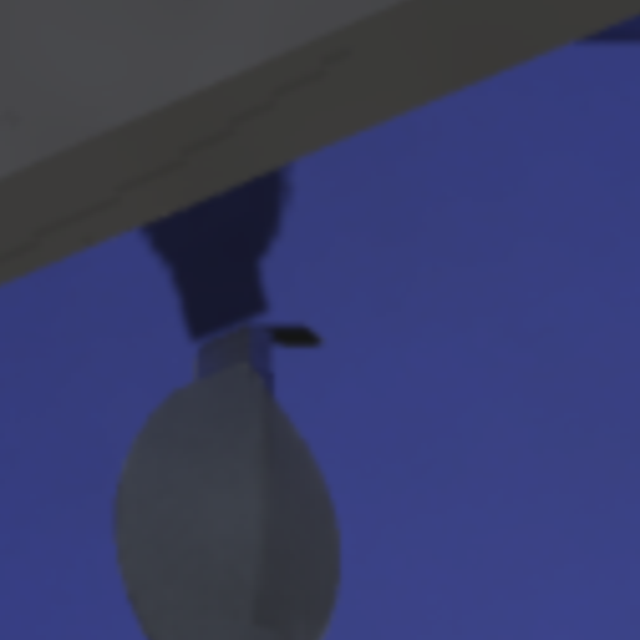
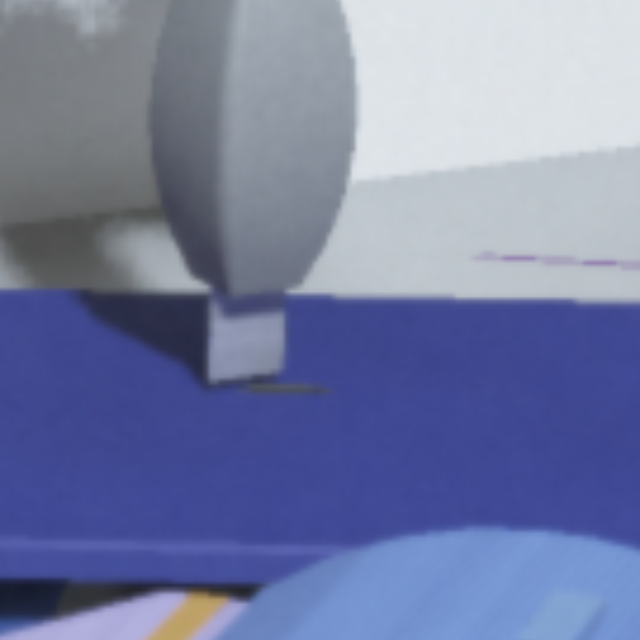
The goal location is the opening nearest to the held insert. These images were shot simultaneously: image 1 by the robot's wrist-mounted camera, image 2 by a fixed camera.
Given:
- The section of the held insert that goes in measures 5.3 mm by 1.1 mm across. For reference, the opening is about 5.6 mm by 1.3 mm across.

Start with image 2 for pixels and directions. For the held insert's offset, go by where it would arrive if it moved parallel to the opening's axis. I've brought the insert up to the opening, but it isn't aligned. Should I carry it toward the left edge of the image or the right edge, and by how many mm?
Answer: The right edge, 2.7 mm
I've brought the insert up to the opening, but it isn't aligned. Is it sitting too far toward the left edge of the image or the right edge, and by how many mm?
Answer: The left edge, 2.7 mm
